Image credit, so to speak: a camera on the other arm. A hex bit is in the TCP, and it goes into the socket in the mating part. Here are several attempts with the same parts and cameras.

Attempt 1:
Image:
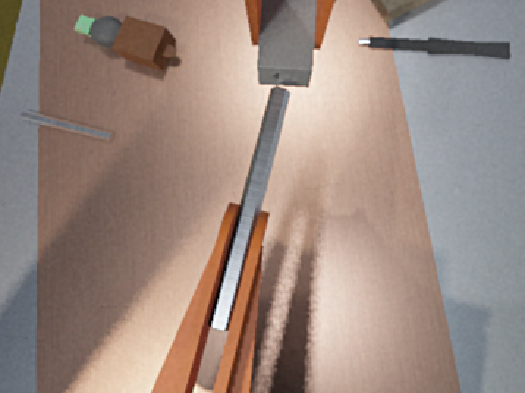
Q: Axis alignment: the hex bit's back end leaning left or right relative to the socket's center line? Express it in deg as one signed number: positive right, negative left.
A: -10.4

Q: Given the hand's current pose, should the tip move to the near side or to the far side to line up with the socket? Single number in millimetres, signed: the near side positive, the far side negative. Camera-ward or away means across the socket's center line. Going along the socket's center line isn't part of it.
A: -1.1
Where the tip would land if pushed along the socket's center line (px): (282, 76)
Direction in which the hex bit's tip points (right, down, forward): [0.24, -0.93, 0.27]

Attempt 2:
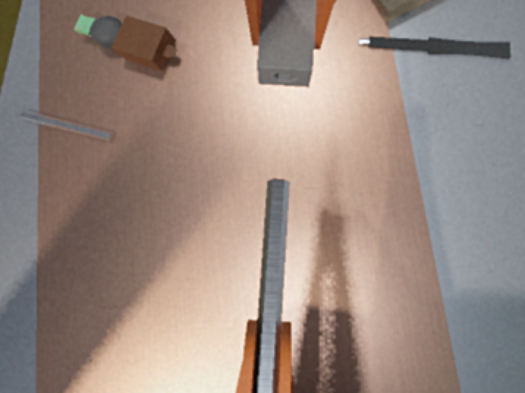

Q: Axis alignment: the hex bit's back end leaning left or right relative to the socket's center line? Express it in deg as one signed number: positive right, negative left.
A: -0.1

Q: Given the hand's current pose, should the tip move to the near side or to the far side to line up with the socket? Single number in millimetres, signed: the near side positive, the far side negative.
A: -3.3
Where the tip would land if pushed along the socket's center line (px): (285, 73)
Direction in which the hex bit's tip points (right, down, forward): [0.06, -0.93, 0.36]

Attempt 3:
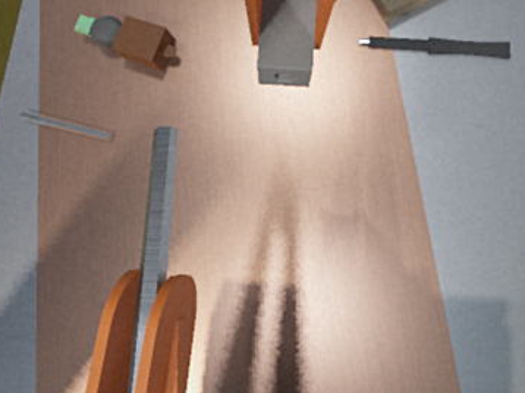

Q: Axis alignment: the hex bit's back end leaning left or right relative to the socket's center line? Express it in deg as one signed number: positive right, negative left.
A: 3.5

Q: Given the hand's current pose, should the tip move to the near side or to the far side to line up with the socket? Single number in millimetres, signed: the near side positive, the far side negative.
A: -8.3
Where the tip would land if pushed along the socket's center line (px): (176, 54)
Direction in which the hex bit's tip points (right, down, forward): [-0.02, -0.91, 0.42]

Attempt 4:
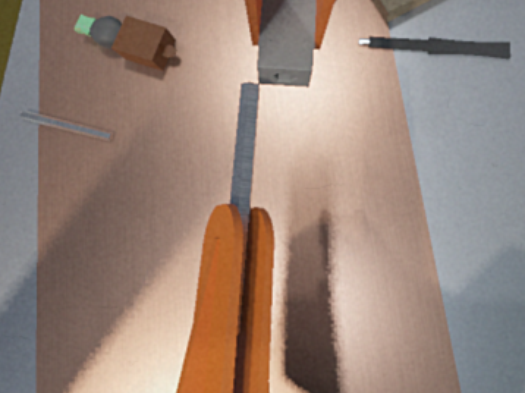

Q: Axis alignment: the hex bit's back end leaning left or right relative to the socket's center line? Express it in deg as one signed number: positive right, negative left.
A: 0.0

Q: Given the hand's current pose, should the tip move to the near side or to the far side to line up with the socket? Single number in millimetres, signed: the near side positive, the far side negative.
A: -1.4
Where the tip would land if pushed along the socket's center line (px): (251, 73)
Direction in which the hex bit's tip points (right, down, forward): [0.06, -0.95, 0.32]

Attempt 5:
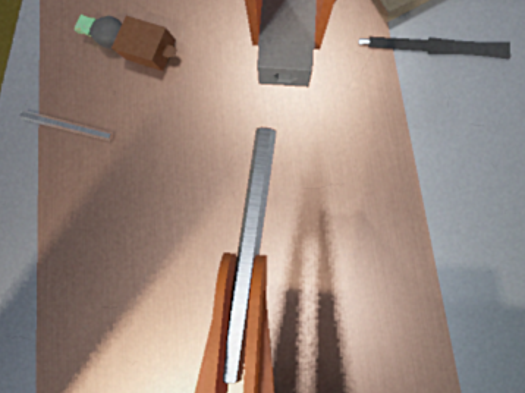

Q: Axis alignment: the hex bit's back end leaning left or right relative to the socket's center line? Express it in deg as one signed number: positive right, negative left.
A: -4.1

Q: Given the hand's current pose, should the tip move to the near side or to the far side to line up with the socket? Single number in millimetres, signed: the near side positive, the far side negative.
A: 1.2
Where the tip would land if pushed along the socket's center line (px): (270, 78)
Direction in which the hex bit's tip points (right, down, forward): [0.13, -0.96, 0.26]

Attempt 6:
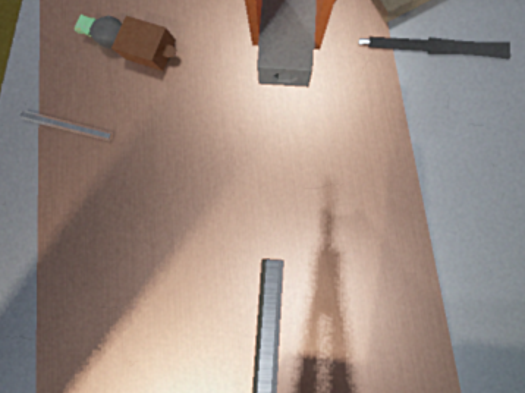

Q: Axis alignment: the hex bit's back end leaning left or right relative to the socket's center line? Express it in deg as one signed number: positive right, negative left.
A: 0.0

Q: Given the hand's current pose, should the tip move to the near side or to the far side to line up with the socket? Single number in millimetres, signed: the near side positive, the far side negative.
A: 0.0
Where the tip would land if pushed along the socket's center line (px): (284, 78)
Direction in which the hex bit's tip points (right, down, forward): [0.06, -0.95, 0.32]

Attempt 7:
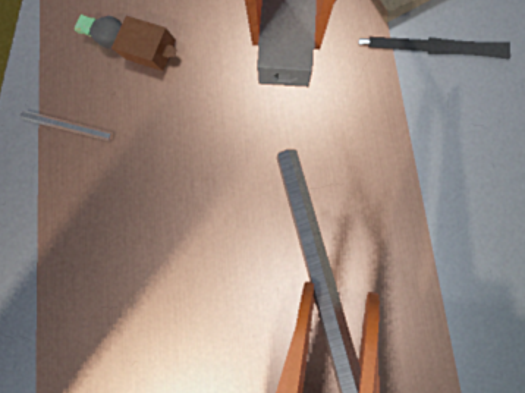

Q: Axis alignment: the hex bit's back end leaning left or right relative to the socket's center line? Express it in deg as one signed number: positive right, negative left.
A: 17.8

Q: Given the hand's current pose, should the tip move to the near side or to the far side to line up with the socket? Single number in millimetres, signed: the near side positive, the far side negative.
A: -4.8
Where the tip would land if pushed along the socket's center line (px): (290, 71)
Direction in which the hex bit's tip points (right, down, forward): [-0.26, -0.86, 0.45]

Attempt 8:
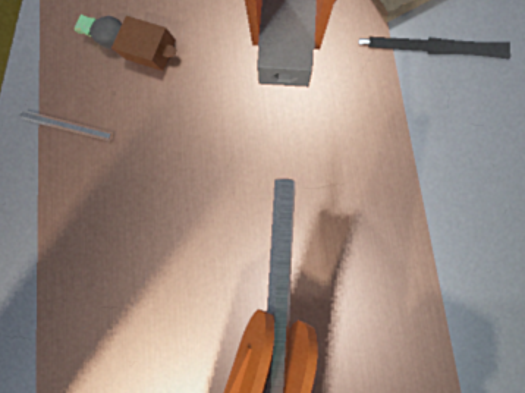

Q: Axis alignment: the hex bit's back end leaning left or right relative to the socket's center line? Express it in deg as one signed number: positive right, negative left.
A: 0.3

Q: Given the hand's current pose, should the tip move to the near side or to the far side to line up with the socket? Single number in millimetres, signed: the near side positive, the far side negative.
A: 0.1
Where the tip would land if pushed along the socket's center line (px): (291, 78)
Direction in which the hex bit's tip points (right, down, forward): [0.05, -0.95, 0.31]
